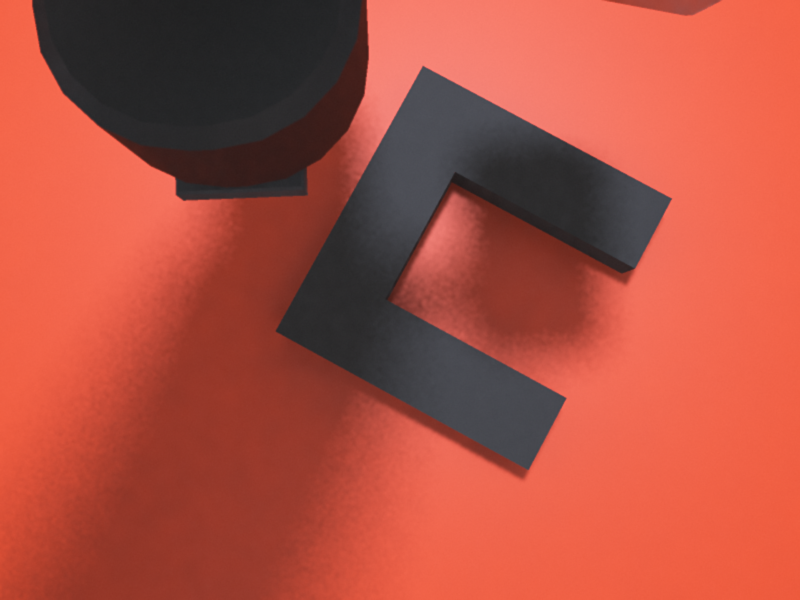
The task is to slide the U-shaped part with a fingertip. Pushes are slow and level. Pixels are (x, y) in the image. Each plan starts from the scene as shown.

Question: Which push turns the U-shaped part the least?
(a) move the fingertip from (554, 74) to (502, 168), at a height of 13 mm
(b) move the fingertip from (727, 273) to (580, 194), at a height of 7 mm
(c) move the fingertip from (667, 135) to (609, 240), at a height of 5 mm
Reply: (a)

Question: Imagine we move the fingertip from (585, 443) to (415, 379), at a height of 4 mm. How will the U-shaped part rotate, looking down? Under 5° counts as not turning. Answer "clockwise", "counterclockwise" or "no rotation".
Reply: clockwise

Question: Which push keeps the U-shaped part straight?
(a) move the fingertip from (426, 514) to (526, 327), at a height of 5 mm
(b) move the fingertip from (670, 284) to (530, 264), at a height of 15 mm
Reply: (b)

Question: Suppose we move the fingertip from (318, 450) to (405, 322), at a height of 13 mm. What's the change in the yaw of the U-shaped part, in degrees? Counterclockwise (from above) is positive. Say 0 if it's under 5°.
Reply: 0

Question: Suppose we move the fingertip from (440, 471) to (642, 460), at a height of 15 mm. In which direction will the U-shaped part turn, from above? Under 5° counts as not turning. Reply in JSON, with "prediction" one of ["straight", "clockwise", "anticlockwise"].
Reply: {"prediction": "anticlockwise"}

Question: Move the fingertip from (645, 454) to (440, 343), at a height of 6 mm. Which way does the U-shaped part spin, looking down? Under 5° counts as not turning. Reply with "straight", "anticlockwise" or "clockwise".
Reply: clockwise
